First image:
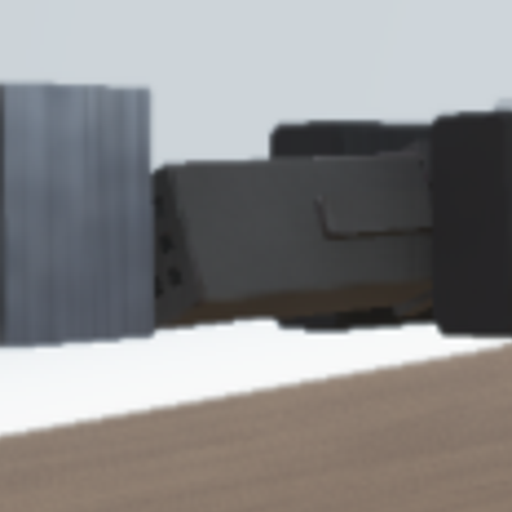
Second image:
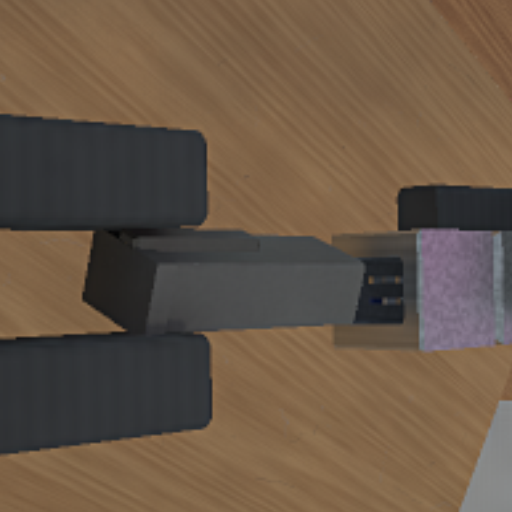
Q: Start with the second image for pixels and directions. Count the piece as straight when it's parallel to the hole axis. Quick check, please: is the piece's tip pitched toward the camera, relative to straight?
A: No
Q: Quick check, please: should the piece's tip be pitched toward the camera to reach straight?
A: Yes
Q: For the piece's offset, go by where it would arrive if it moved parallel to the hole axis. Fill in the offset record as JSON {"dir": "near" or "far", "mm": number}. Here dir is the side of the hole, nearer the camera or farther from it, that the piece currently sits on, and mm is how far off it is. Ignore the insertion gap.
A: {"dir": "far", "mm": 2.5}
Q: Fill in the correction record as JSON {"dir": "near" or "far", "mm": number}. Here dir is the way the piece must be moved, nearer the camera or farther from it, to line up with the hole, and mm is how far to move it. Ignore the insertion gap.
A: {"dir": "near", "mm": 2.5}
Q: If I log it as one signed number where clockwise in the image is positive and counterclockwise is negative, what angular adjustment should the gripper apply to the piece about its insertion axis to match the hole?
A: -20°
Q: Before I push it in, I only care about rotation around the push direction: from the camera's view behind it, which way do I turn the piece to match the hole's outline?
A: Counterclockwise
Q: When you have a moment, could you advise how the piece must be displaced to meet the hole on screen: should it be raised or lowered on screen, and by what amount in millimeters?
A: Lowered, 1.5 mm
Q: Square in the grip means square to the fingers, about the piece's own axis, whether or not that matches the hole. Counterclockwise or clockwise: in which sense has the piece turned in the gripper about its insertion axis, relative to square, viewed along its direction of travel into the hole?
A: Clockwise
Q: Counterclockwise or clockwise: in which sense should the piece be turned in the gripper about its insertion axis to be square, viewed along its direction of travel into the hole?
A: Counterclockwise
